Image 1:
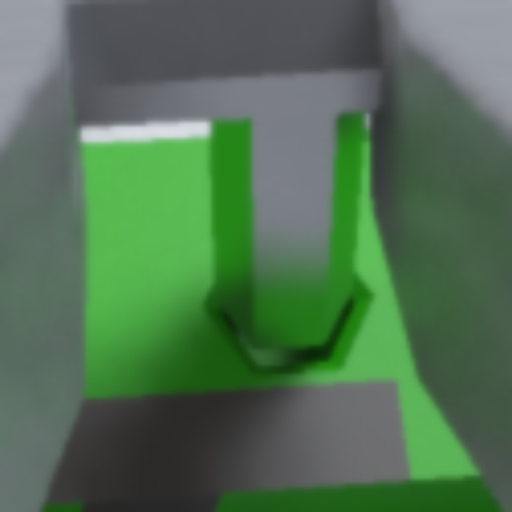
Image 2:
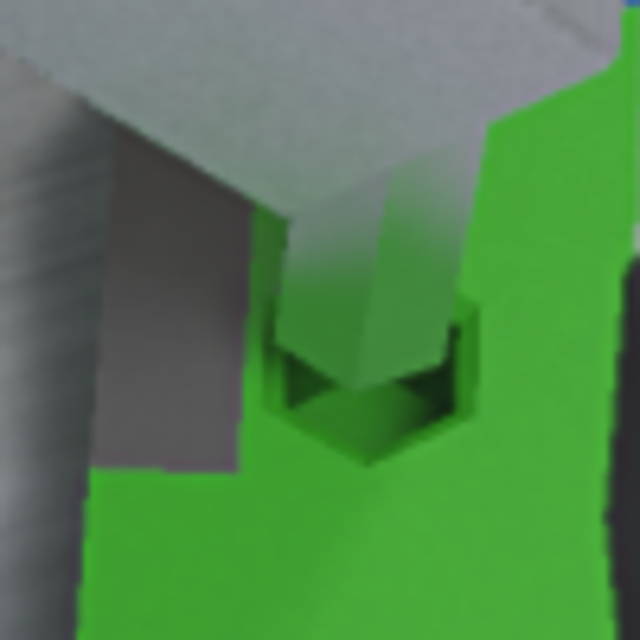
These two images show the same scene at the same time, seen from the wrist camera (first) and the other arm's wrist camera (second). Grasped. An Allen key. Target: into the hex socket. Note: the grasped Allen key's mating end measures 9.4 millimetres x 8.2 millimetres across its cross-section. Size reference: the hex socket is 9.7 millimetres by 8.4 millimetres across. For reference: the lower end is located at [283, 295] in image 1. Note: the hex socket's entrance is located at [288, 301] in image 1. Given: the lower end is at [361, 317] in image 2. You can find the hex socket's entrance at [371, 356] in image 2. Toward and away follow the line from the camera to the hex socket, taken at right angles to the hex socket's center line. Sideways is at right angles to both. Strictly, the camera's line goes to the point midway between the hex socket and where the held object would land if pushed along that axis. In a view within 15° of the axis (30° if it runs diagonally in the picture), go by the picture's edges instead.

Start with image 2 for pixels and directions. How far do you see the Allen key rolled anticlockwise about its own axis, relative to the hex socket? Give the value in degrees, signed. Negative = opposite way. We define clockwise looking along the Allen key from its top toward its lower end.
-2.8
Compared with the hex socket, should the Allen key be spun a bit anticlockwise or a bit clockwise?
anticlockwise
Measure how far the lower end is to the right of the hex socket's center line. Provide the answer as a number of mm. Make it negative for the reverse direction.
-1
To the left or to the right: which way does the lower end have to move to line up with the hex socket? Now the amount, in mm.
Right, 1 mm
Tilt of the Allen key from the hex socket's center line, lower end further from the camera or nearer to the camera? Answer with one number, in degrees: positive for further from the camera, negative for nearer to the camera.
-6.6
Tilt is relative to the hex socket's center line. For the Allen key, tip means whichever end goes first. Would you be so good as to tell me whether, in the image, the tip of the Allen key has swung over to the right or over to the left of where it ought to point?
It has swung 4.8° over to the left.
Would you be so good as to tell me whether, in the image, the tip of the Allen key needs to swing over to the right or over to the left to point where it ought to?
It needs to swing 4.8° over to the right.
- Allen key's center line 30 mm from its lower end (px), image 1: [288, 76]
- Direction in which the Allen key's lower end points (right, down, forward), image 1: [0.05, 0.49, 0.87]
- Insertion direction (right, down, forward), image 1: [-0.08, 0.43, 0.90]
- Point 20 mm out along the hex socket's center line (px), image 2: [374, 158]
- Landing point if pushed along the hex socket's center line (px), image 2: [361, 341]
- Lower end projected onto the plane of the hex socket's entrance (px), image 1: [278, 309]
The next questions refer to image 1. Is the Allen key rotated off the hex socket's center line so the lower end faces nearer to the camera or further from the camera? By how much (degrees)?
Nearer, 1.1°
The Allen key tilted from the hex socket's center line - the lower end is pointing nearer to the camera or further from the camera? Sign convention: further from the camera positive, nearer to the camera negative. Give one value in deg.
-1.1
